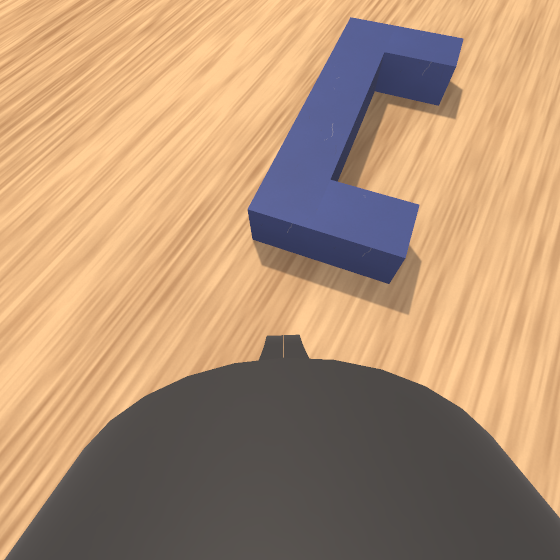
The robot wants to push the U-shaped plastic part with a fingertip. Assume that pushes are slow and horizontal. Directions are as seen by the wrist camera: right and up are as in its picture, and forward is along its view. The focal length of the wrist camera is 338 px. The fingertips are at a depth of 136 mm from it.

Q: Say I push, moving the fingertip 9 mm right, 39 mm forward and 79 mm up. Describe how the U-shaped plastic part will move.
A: It slides, and turns clockwise by about 5° (seen from above).

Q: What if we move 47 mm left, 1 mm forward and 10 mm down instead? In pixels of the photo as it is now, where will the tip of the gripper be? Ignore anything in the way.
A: (167, 363)

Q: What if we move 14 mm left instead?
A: (248, 339)

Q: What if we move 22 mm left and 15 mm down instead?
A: (229, 375)

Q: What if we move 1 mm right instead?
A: (285, 339)
